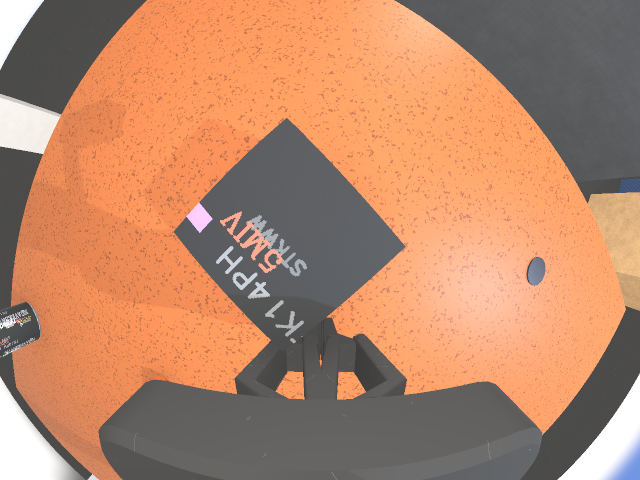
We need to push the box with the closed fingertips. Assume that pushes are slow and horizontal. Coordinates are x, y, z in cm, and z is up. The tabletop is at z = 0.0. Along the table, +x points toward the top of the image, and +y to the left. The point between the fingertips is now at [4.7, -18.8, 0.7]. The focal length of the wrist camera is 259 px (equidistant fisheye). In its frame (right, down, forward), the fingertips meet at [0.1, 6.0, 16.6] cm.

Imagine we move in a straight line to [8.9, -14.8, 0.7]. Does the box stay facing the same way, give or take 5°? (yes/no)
no

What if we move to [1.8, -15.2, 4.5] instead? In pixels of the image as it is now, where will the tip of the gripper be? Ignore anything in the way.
[259, 397]
